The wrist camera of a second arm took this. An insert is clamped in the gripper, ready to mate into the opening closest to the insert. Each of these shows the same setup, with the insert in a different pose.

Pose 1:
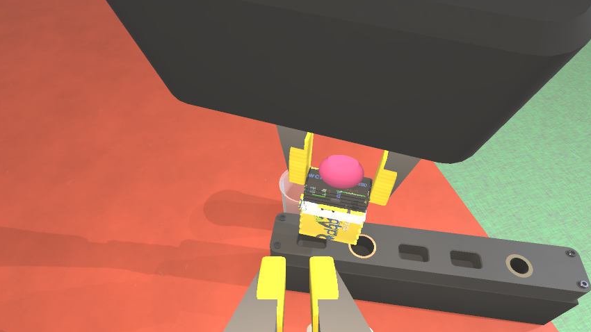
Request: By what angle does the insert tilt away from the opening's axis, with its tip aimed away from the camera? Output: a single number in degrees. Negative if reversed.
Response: 3
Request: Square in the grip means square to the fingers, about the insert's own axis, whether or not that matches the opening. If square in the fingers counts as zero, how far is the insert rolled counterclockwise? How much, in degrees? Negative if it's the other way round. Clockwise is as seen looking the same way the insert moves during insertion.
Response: 4
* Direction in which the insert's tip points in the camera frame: [-0.03, 0.57, 0.82]

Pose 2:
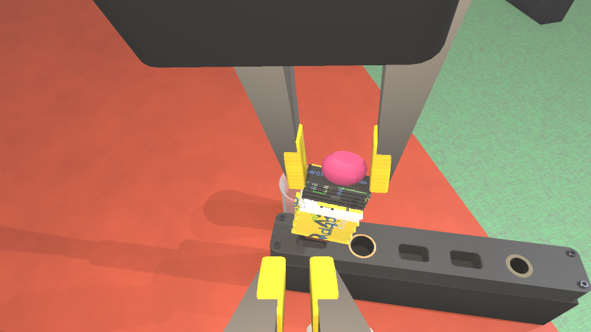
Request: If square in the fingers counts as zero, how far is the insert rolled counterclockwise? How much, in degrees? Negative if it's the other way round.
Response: 0
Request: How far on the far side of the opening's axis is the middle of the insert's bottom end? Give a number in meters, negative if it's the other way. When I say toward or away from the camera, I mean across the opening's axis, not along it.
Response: -0.0018
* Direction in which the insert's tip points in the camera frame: [-0.16, 0.60, 0.79]

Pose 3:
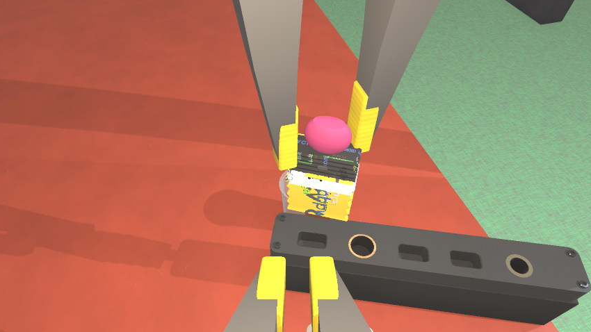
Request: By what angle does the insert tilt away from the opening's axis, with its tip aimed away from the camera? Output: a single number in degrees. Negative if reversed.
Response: 1
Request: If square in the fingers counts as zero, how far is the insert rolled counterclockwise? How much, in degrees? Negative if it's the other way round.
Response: -31
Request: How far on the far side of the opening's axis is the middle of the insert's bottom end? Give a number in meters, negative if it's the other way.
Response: 0.0045
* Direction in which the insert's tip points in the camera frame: [-0.02, 0.60, 0.80]

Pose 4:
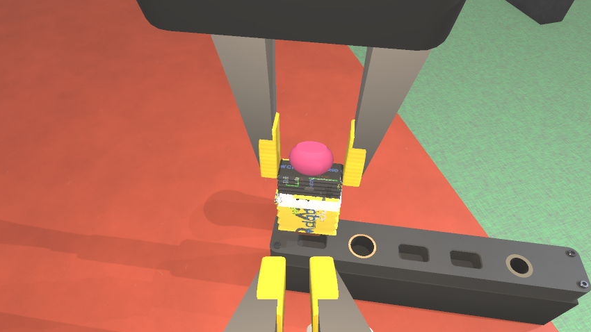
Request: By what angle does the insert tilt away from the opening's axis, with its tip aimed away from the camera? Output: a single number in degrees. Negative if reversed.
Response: -1
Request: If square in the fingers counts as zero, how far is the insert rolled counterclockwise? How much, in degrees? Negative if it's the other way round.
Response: 0
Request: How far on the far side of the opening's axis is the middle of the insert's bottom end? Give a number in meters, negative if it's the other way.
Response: 0.0015
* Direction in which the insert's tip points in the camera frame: [0.00, 0.63, 0.78]

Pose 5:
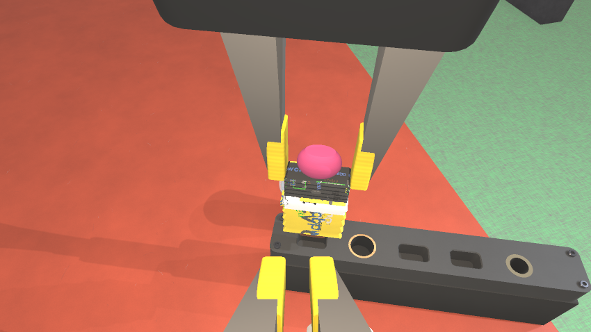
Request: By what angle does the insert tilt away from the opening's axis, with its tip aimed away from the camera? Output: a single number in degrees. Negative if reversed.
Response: 0
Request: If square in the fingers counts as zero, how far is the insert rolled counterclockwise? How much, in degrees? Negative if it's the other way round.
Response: 0
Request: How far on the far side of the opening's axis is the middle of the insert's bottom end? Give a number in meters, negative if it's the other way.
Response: 0.0000
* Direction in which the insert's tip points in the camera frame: [-0.02, 0.62, 0.79]

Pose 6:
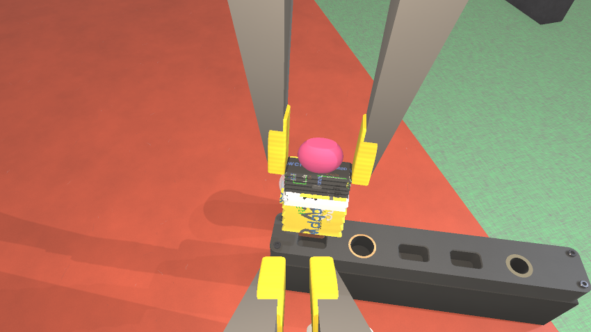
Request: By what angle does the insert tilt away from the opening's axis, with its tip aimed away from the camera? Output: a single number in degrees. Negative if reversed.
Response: -4
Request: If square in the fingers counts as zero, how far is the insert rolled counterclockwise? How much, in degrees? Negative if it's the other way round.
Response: 1
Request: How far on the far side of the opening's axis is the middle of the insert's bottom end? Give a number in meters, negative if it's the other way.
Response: -0.0027
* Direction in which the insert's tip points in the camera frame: [-0.04, 0.66, 0.75]

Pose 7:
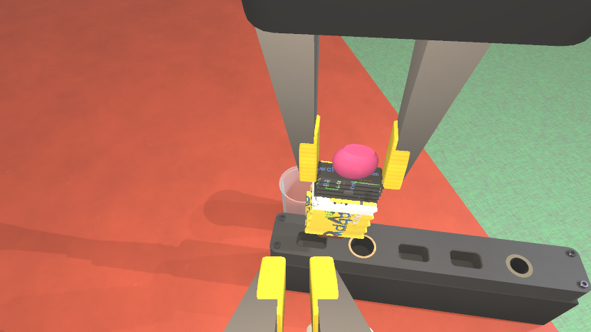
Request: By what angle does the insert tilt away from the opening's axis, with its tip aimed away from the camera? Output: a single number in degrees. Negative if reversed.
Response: -1
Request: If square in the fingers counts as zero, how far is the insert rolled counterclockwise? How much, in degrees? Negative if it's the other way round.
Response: 5
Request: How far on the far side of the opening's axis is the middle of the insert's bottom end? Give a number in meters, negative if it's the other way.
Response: -0.0008
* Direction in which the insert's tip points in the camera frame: [-0.12, 0.62, 0.78]

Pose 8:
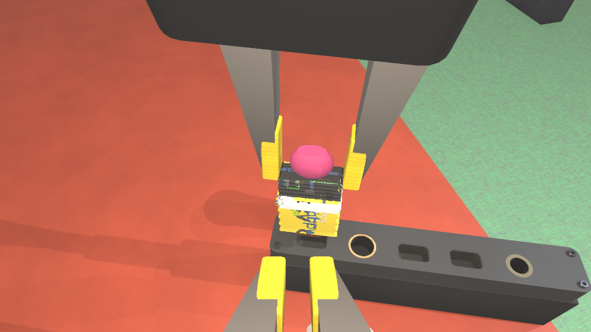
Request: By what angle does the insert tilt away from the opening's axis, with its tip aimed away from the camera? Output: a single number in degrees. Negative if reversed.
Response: 0
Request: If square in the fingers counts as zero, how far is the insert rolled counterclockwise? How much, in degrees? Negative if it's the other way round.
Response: 0
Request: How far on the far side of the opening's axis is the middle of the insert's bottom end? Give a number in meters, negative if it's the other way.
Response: 0.0025
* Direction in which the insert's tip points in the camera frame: [0.01, 0.62, 0.79]
